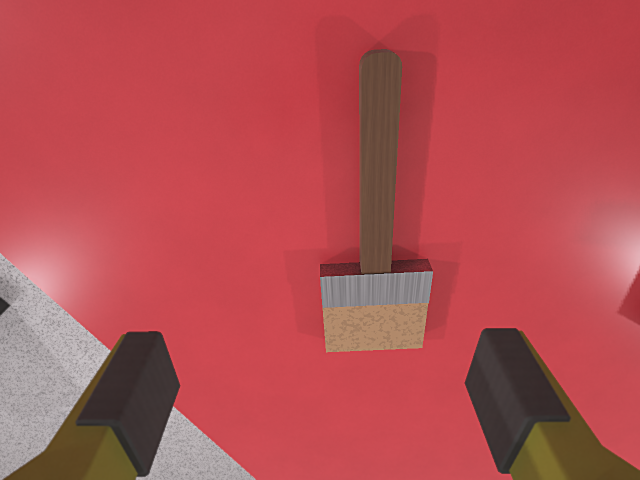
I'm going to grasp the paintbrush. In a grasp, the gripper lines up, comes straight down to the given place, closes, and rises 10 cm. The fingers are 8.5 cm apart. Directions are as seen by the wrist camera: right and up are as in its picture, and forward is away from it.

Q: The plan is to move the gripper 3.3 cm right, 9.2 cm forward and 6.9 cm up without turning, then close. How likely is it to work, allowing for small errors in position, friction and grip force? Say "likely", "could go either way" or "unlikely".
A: likely

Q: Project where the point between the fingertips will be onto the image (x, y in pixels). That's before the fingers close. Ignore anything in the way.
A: (382, 173)

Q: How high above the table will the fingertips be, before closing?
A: 0.7 cm

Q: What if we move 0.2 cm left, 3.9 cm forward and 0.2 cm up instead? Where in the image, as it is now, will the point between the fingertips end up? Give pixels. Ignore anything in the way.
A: (315, 321)

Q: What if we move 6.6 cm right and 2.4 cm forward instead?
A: (511, 336)

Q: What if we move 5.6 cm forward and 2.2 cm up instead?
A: (321, 267)

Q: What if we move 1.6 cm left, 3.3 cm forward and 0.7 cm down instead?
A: (278, 350)
